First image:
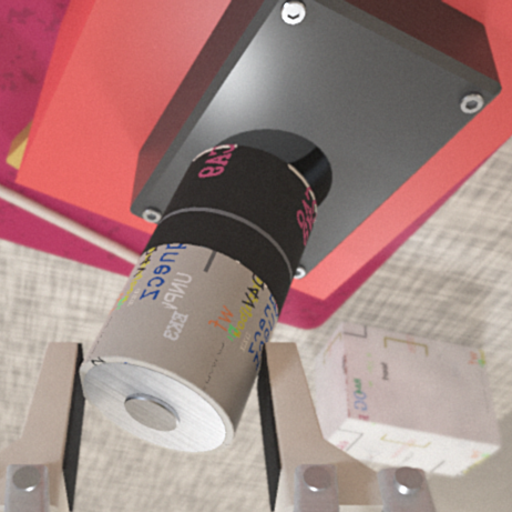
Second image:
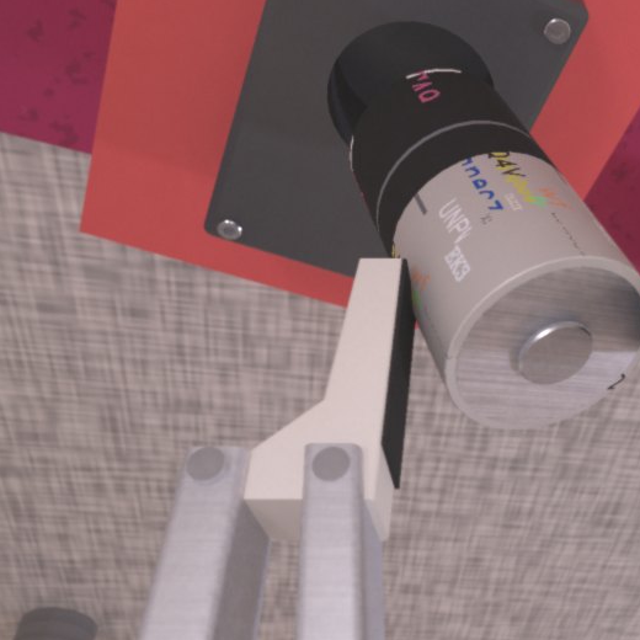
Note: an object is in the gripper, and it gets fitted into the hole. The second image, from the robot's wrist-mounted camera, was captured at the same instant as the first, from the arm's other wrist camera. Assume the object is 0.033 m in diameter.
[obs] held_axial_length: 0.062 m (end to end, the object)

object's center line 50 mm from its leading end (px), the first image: [173, 365]

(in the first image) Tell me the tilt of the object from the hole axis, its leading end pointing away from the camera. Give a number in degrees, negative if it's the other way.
1

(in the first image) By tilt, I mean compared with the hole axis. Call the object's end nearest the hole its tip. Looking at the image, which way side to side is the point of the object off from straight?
Right
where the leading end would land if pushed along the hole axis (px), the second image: [433, 121]
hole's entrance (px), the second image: [412, 103]
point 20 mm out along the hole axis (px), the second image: [410, 154]
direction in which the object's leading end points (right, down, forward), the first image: [0.36, -0.75, 0.55]
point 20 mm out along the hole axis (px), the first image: [263, 240]
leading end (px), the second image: [433, 148]
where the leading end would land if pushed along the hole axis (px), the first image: [250, 167]
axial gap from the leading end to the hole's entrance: 10.8 mm
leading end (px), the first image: [249, 198]
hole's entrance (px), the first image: [264, 180]
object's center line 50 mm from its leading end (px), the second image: [526, 304]

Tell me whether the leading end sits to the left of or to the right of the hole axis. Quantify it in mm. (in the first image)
left, 3.6 mm

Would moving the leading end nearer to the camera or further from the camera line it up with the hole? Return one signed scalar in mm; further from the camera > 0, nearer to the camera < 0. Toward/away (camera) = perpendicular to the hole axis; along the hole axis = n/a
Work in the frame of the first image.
4.6

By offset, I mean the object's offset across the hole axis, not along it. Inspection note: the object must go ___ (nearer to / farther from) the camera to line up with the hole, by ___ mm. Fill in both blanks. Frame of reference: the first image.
Farther from, 4.6 mm
